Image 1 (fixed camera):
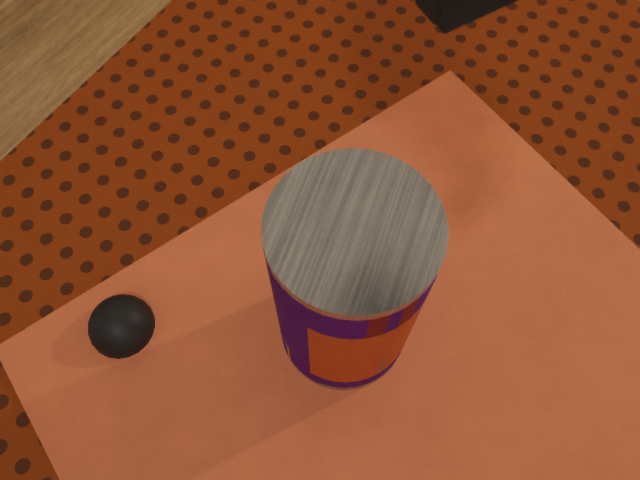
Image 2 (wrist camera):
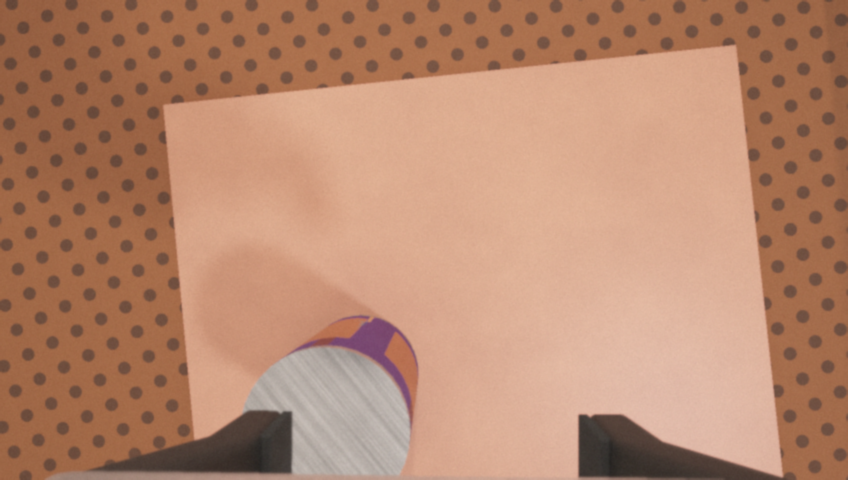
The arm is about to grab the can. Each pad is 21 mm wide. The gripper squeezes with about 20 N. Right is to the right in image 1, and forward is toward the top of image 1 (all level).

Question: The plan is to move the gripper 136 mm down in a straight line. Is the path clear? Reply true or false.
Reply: false
